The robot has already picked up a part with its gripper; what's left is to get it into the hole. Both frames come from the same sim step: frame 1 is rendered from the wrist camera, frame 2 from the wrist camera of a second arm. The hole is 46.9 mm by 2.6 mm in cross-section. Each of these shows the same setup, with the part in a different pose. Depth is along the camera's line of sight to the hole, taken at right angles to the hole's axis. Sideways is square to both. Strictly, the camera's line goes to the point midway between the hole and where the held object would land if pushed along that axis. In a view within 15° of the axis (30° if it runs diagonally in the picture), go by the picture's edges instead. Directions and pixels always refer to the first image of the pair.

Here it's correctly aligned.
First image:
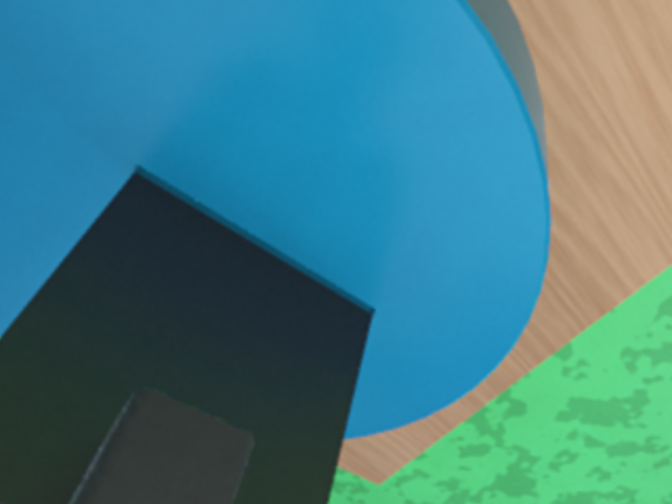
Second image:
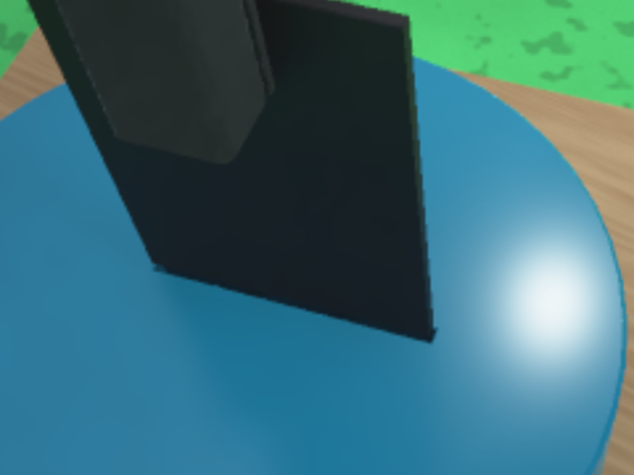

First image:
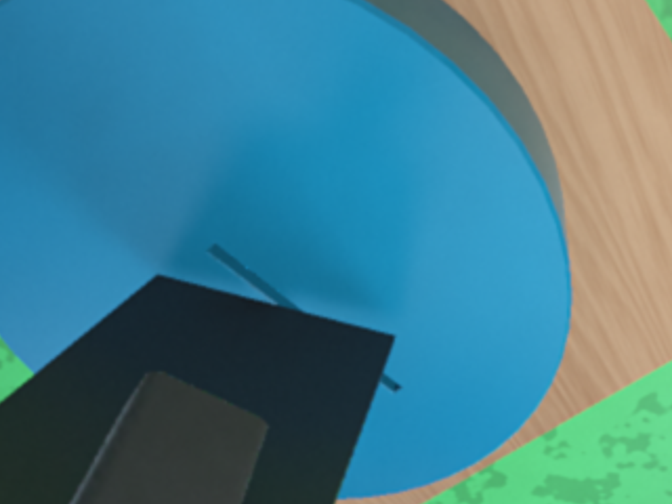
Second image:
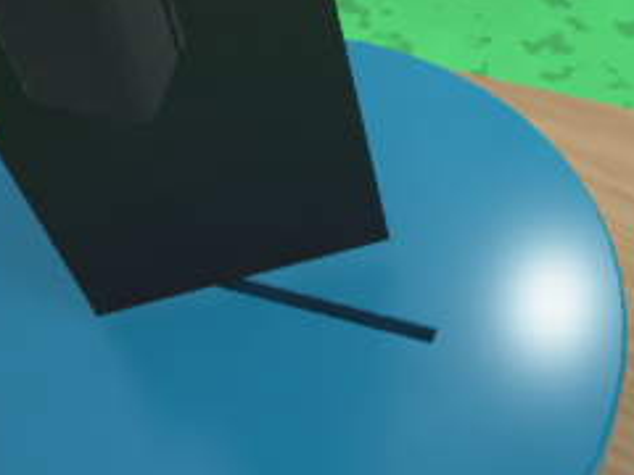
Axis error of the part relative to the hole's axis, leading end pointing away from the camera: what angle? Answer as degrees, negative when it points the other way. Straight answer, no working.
7
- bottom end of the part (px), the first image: (278, 309)
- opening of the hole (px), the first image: (312, 325)
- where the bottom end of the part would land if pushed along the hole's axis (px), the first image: (282, 300)

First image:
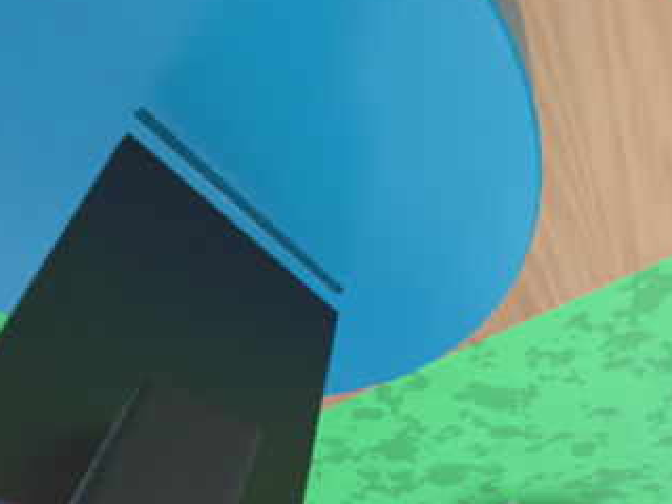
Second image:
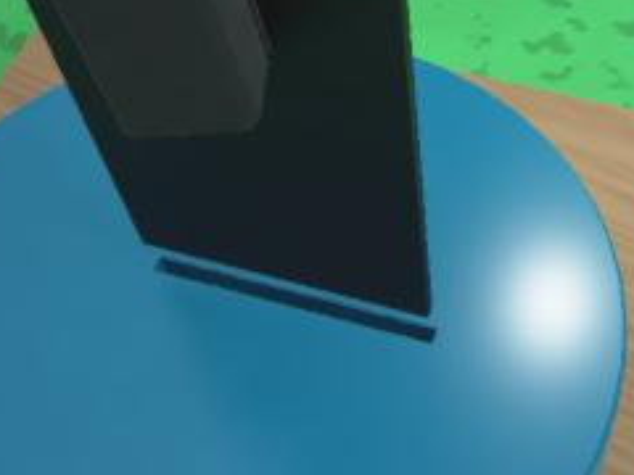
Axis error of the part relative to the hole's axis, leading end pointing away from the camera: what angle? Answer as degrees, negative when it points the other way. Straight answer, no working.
0
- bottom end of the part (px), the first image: (245, 236)
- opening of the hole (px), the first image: (252, 214)
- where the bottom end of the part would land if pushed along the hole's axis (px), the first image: (252, 215)

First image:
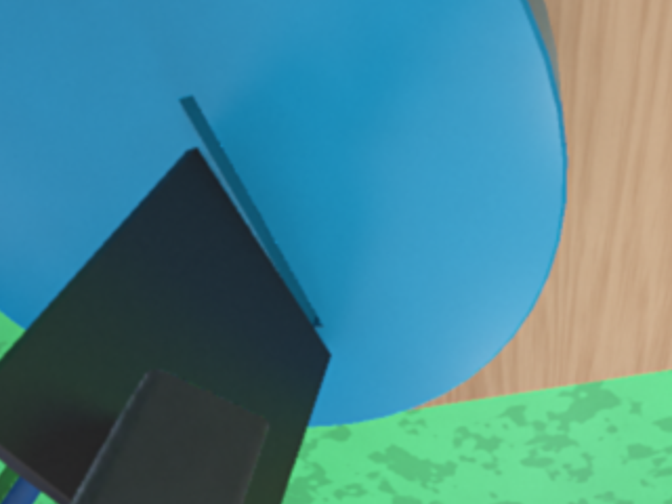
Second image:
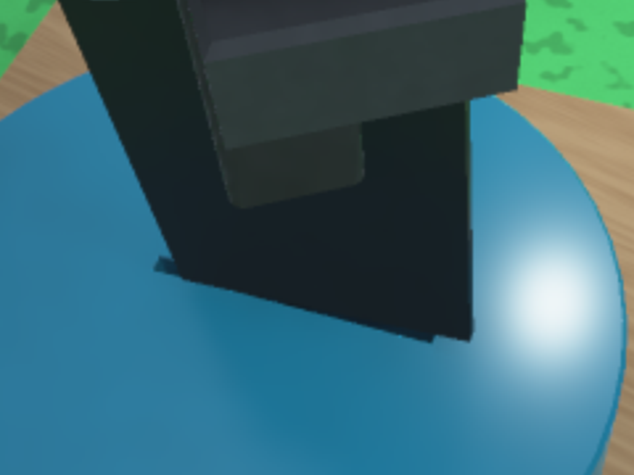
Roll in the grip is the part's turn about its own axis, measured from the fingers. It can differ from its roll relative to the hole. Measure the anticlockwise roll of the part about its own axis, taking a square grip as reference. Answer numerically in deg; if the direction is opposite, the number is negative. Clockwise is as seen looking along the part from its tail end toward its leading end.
-32
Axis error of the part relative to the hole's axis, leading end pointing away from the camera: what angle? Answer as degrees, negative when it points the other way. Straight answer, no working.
0
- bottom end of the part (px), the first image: (269, 265)
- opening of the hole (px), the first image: (259, 228)
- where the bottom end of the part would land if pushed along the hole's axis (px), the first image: (272, 259)

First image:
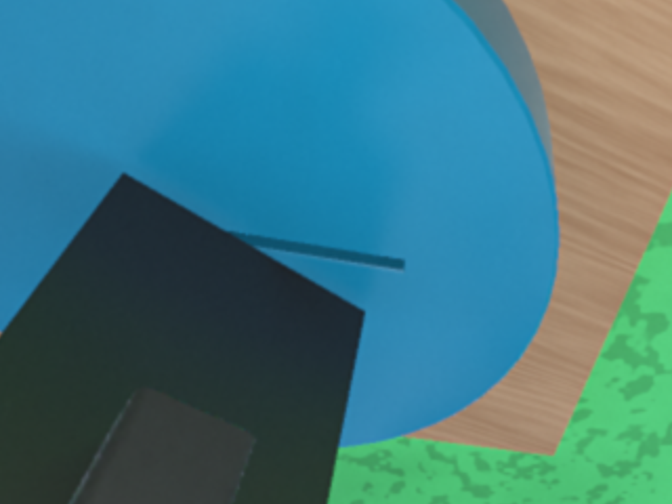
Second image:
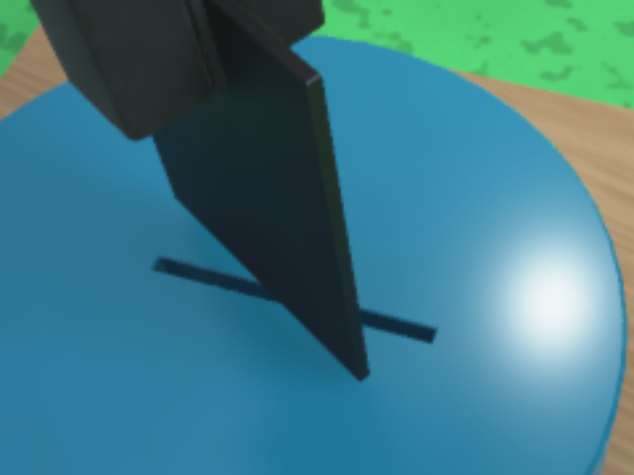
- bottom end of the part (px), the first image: (254, 251)
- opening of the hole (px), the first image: (277, 245)
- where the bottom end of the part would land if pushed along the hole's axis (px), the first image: (258, 242)
